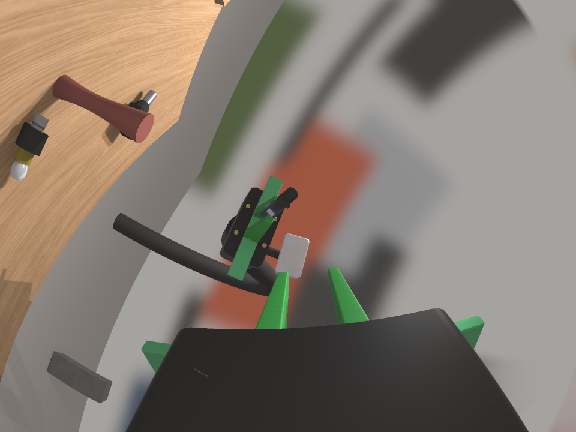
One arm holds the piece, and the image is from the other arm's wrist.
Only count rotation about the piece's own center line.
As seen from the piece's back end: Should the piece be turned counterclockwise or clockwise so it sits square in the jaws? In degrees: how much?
Clockwise, 23.7 degrees
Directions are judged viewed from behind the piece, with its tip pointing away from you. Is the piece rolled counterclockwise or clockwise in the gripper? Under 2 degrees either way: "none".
Counterclockwise
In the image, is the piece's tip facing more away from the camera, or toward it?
Toward
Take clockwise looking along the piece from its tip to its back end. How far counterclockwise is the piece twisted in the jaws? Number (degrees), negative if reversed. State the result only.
-23.7
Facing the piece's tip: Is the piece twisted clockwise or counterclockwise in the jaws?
Clockwise
